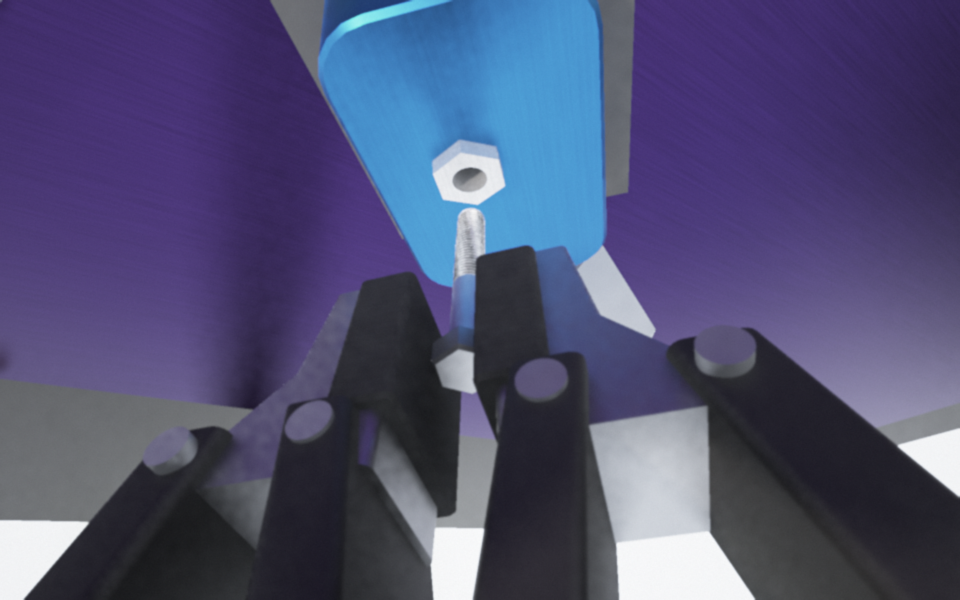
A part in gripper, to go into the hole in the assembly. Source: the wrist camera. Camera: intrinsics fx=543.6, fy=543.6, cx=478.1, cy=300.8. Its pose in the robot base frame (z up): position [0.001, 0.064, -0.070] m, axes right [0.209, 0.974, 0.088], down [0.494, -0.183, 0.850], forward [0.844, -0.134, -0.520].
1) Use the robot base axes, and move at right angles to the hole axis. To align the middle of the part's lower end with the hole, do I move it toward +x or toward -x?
-x

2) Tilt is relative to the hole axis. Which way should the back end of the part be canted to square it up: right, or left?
It should be canted right.

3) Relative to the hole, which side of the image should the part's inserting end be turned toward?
Left

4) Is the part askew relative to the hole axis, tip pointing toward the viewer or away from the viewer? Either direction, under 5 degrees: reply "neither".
Away

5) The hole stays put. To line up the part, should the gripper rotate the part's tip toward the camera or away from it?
Rotate the tip 21.1° toward the camera.

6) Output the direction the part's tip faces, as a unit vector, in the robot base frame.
[0.37, 0.01, -0.93]

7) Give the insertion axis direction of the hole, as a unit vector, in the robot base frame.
[0.00, 0.00, -1.00]

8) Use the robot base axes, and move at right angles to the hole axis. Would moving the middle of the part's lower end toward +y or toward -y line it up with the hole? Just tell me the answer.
+y

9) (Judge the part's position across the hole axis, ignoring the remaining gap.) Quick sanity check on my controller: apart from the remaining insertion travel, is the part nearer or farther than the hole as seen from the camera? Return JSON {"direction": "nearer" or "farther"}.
{"direction": "farther"}

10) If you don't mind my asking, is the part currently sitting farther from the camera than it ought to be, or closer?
farther

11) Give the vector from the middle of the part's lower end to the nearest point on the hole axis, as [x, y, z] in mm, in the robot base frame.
[-2.3, 0.8, 0.0]

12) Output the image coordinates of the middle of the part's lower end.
(471, 219)

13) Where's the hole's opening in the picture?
(469, 180)

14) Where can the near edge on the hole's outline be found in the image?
(468, 167)

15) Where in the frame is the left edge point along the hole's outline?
(452, 182)

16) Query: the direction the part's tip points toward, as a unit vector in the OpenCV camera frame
[0.01, -0.61, 0.79]

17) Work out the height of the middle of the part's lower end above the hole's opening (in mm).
7 mm

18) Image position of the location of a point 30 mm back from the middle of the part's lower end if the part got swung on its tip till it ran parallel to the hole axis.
(487, 371)

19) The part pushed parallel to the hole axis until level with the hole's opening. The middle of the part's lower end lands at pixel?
(468, 189)
